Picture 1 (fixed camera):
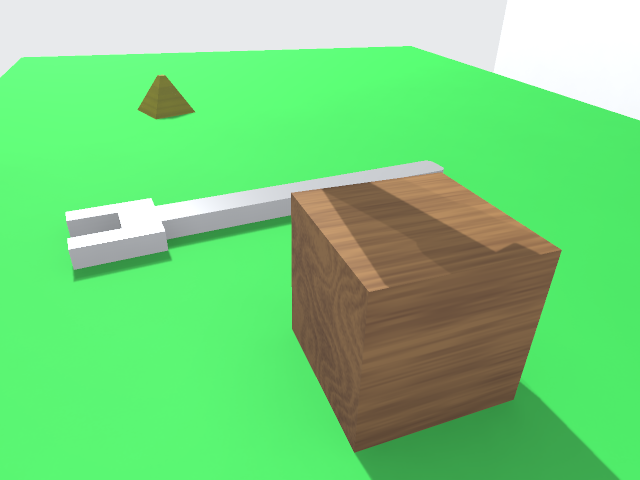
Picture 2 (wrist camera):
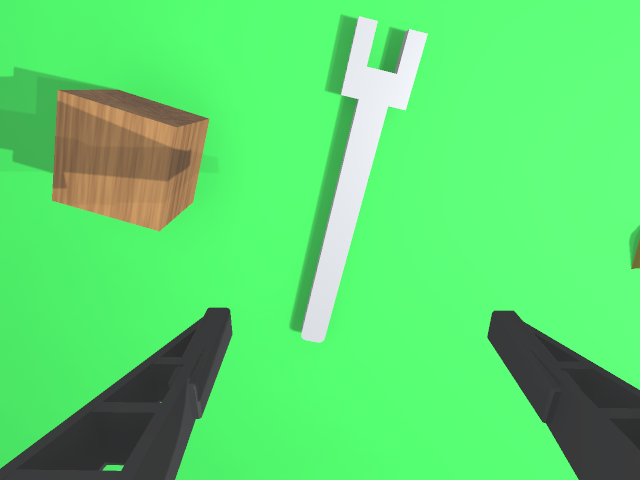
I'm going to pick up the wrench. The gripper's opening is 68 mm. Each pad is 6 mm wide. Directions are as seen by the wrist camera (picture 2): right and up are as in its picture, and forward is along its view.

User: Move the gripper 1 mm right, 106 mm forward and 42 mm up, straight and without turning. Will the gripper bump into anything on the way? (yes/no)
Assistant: no

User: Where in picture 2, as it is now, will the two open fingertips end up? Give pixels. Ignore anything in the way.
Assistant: (279, 202) and (404, 202)

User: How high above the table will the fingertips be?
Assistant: 30 mm

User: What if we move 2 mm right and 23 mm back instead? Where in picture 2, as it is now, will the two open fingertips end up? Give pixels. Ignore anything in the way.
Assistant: (216, 344) and (547, 348)

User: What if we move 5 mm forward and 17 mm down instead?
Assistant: (236, 378) and (480, 380)
